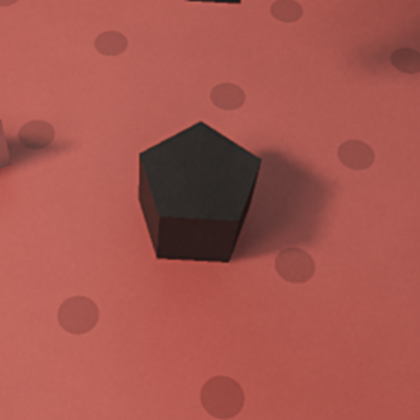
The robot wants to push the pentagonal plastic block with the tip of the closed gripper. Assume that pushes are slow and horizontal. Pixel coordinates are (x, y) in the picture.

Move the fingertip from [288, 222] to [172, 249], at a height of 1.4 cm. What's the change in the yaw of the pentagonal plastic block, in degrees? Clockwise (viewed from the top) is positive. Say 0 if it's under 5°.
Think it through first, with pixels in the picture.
In the picture, it goes mostly left.
The center of mass is at [196, 196].
The push's line passes below the center of mass.
Pushing left, below the center of mass, turns it clockwise.
Answer: 47
